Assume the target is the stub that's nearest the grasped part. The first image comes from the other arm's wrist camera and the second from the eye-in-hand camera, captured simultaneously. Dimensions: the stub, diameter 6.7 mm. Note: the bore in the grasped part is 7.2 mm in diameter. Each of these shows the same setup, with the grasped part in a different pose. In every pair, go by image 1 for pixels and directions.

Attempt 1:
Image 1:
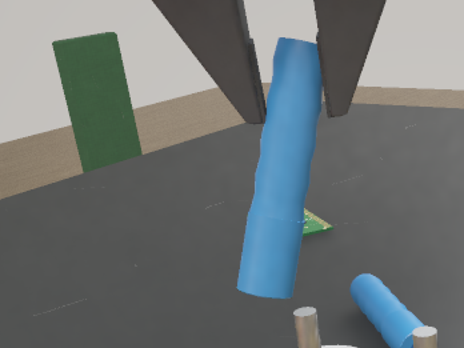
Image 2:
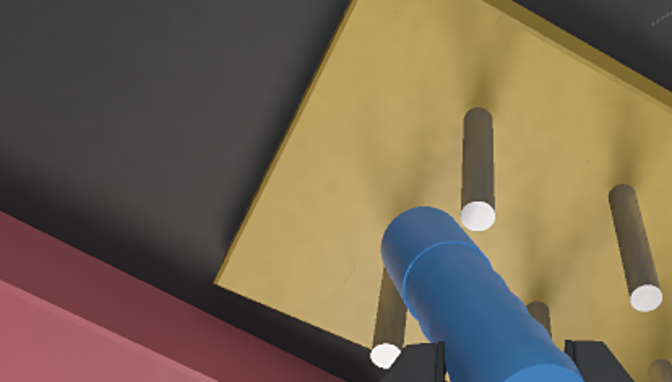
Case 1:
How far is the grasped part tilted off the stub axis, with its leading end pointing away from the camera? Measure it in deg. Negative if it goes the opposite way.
-11.9

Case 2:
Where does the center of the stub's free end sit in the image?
(304, 311)

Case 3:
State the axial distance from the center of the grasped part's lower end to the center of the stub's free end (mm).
8 mm

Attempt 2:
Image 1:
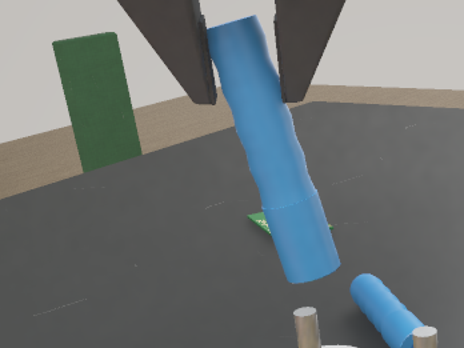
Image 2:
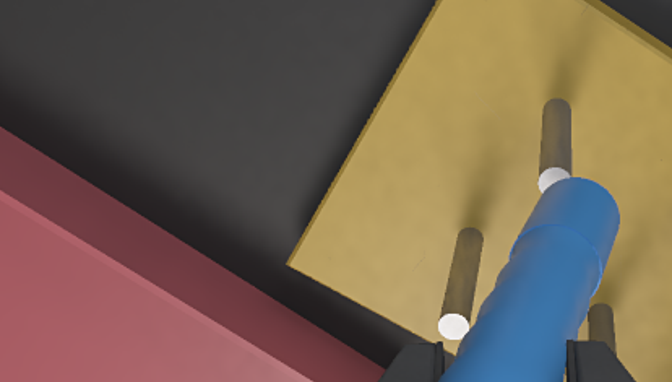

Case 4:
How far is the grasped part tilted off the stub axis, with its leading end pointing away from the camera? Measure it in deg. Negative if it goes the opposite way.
-3.4

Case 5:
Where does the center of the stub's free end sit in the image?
(304, 311)

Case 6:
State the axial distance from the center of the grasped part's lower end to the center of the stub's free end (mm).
12 mm

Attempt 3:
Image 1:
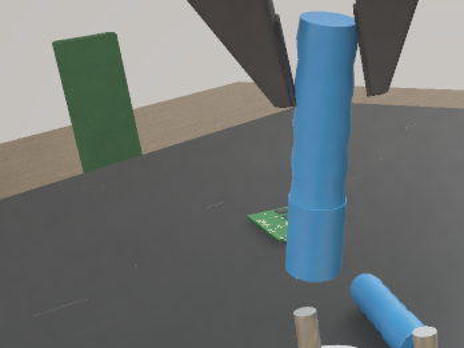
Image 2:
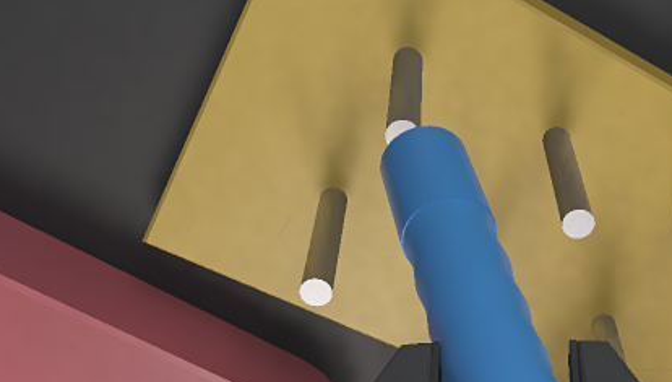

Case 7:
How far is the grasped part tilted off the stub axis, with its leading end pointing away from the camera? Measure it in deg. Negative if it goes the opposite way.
9.3

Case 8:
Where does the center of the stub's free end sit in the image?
(304, 311)

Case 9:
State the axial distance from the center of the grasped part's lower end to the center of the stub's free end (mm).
13 mm
